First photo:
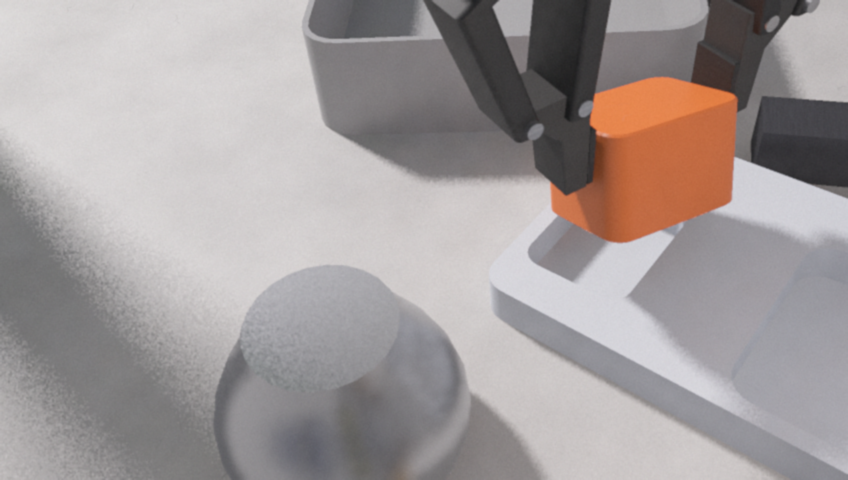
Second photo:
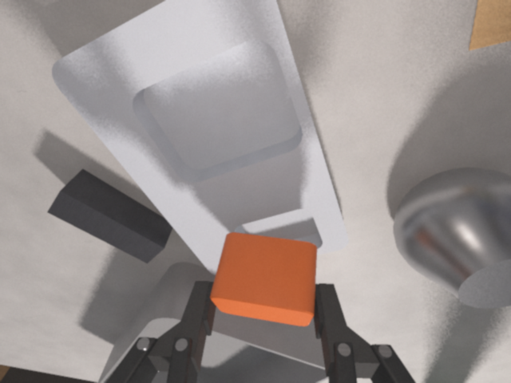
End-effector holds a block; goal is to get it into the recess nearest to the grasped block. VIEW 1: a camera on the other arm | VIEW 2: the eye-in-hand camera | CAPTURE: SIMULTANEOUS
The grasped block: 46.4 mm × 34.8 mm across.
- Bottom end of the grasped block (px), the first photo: (640, 205)

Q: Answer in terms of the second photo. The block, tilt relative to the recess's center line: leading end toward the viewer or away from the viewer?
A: Toward

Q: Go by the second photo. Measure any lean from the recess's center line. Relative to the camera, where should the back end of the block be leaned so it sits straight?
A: Toward the camera
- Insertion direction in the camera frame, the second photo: [0.04, -0.61, 0.79]

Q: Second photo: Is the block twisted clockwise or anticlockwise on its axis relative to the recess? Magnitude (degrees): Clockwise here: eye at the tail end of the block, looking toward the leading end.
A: 21.0° clockwise
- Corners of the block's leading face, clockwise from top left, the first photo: (546, 209), (659, 169), (738, 200), (617, 247)

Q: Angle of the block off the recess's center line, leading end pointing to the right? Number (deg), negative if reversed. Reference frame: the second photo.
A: 8.3

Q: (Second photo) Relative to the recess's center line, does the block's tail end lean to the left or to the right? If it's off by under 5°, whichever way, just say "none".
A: Left

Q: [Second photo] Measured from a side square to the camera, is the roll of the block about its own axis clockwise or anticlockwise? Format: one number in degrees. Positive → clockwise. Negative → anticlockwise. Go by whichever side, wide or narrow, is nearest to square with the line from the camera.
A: -4.4

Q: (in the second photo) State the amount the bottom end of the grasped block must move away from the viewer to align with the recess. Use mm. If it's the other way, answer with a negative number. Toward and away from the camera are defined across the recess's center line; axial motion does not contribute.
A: 7.9

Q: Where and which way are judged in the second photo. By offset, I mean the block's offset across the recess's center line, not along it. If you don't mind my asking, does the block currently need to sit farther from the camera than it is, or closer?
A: farther
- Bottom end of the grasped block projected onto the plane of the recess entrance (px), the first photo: (635, 242)
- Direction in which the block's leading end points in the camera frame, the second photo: [0.17, -0.82, 0.55]
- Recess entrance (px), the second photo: (279, 237)
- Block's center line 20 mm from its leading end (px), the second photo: (265, 287)
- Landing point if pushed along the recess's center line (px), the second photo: (271, 228)
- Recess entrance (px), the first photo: (607, 234)
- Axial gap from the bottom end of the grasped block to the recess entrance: 16.4 mm
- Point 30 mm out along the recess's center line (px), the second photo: (280, 280)
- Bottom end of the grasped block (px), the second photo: (271, 250)
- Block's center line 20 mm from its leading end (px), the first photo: (640, 142)
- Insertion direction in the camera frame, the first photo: [0.09, 0.69, 0.72]
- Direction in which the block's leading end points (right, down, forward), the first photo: [0.12, 0.89, 0.44]

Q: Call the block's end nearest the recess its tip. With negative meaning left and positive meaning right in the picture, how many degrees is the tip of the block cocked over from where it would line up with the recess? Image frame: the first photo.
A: 6.5°
